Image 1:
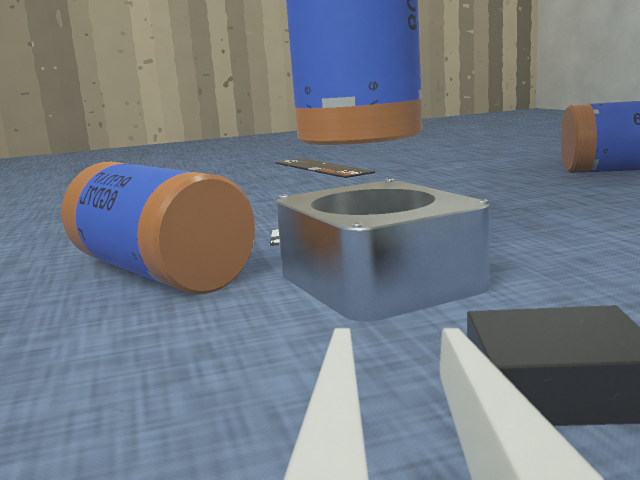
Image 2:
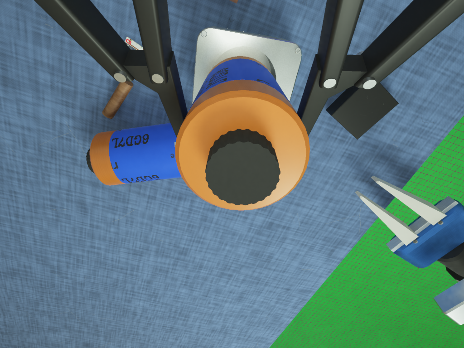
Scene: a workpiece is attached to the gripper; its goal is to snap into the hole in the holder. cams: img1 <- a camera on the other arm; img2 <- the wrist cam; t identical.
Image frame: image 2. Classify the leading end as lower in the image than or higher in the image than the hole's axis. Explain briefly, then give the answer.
Leading end at [239, 96], hole at [242, 83]
Gap along the axis ≈ 29.8 mm
Pushed straight in, it lands at [238, 87]
Its miss has a component of 3.7 px down in the image
Scale that way ≈ 1.19 px/mm
Offset = 3.7 / 1.19 = 3.1 mm
Answer: lower
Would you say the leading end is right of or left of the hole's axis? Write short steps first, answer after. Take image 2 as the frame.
Leading end at [239, 96], hole at [242, 83]
Gap along the axis ≈ 29.8 mm
Pushed straight in, it lands at [238, 87]
Its miss has a component of 3.8 px left
Scale that way ≈ 1.15 px/mm
Offset = 3.8 / 1.15 = 3.3 mm
Answer: left
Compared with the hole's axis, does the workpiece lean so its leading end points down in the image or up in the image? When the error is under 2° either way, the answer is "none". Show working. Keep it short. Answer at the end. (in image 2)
Leading end at [239, 96]
50 mm back along its center line: [240, 117]
If it were straight, that would be at [241, 117]
The difference has a component of 0.2 px down in the image
At about 1.61 px/mm, that's 0.2 / 1.61 = 0.1 mm
Its back end leans asin(0.1 / 50) = 0° that way
Answer: none
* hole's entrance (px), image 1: [372, 200]
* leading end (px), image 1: [359, 137]
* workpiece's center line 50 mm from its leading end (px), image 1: [353, 22]
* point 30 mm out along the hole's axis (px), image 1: [369, 136]
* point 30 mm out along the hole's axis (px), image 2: [243, 92]
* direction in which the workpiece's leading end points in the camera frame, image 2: [0.02, -0.52, 0.85]
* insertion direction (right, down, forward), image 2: [0.01, -0.52, 0.85]
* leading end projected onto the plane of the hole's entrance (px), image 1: [363, 200]
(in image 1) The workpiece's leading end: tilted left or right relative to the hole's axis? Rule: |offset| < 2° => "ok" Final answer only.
ok
